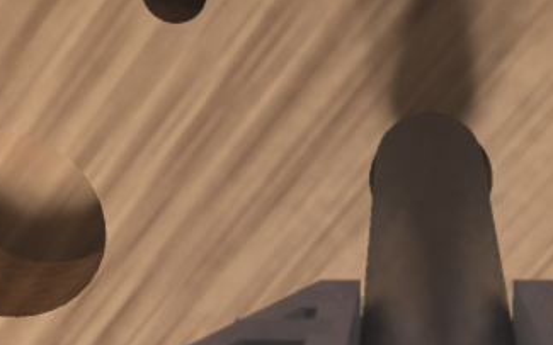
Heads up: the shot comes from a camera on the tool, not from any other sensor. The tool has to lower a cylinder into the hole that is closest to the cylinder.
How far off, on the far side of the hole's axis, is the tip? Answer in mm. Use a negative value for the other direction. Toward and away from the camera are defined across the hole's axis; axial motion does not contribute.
-7
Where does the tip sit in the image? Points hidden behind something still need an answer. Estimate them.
[428, 160]
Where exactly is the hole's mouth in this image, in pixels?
[431, 180]
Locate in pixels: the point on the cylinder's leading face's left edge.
[380, 162]
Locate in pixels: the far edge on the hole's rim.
[433, 235]
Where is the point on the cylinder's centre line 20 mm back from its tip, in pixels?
[431, 218]
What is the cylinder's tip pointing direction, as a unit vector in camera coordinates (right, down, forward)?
[0.00, -0.32, 0.95]
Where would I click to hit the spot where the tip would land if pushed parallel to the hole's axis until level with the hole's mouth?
[427, 138]
